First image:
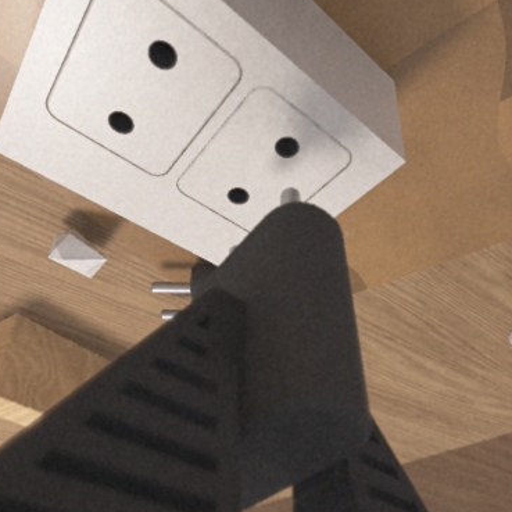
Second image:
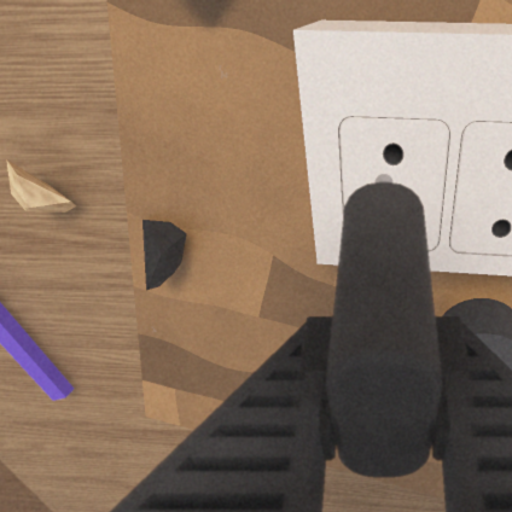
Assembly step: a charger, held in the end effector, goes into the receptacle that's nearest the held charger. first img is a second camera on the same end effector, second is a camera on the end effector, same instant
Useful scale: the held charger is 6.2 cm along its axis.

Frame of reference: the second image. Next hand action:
Tilt the charger's back end 8 degrees left and 8 degrees to the near side, pivoting on its leading end. Shift the charger 0.8 mm to the near side. Then slide it straight in.
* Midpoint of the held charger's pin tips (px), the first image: (262, 224)
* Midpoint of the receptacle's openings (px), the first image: (261, 173)
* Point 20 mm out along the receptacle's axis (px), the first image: (258, 235)
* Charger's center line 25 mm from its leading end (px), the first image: (261, 299)
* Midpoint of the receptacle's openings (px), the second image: (392, 190)
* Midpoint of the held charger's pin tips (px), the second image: (384, 216)
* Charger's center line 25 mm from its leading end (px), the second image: (384, 281)
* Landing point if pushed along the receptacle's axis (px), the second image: (390, 192)
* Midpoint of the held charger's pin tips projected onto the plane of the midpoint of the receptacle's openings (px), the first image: (264, 172)
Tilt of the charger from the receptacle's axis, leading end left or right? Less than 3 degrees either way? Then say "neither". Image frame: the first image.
neither
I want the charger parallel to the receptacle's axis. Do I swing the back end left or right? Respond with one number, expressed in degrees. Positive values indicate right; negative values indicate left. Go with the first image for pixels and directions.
-1
